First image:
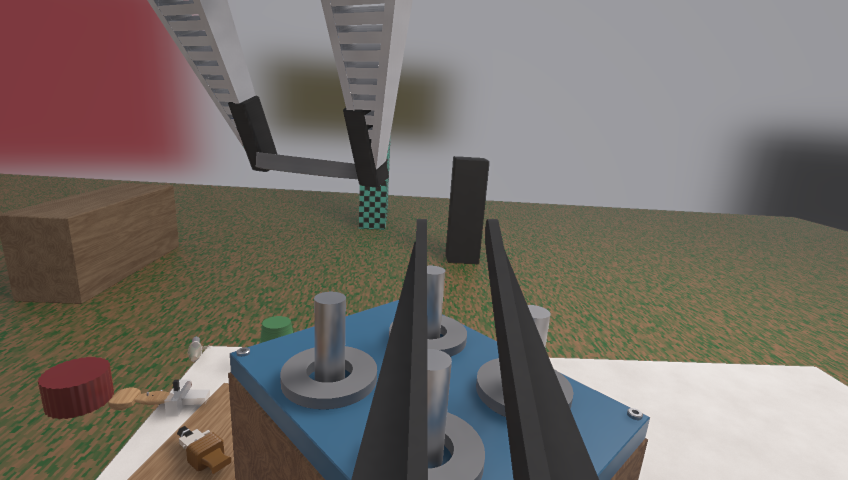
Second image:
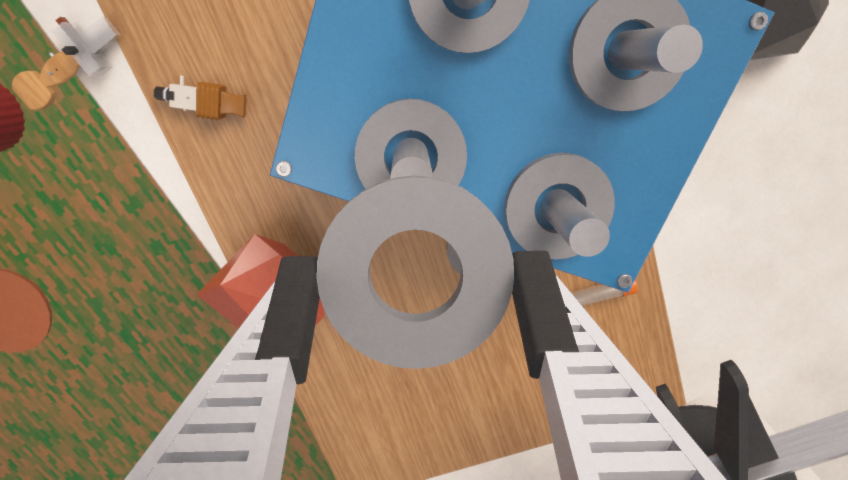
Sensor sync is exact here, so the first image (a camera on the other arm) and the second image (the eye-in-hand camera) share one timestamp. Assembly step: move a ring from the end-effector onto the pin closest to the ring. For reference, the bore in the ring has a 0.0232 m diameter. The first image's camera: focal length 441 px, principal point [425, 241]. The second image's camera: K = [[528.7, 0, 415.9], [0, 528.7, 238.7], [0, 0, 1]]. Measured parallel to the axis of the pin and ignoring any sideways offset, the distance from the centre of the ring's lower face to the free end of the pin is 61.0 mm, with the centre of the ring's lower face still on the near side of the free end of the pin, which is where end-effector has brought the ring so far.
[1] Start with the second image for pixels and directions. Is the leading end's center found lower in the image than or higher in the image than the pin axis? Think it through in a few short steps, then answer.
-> Leading end at [415, 270], pin at [411, 177]
Gap along the axis ≈ 61.0 mm
Pushed straight on, it lands at [412, 205]
Its miss has a component of 28.0 px down in the image
Scale that way ≈ 2.71 px/mm
Offset = 28.0 / 2.71 = 10.3 mm
Answer: Lower

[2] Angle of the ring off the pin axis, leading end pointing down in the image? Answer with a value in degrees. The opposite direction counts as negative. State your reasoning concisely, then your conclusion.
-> Leading end at [415, 270]
10 mm back along its center line: [415, 281]
If it were straight, that would be at [416, 286]
The difference has a component of 5.2 px up in the image
At about 3.89 px/mm, that's 5.2 / 3.89 = 1.3 mm
Its rear end leans asin(1.3 / 10) = 7° that way, so its leading end points down in the image
Answer: +7

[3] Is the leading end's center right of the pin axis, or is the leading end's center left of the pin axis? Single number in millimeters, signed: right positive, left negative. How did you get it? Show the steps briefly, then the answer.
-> Leading end at [415, 270], pin at [411, 177]
Gap along the axis ≈ 61.0 mm
Pushed straight on, it lands at [412, 205]
Its miss has a component of 1.1 px right
Scale that way ≈ 2.78 px/mm
Offset = 1.1 / 2.78 = 0.4 mm
Answer: +0.4
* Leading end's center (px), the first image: [315, 173]
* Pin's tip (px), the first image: [330, 297]
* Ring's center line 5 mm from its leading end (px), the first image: [316, 161]
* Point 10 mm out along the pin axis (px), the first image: [330, 278]
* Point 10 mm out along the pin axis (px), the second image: [411, 184]
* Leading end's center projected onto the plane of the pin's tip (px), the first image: [316, 305]

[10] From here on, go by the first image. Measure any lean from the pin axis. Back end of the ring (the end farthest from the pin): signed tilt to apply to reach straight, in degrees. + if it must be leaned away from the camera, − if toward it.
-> -6°
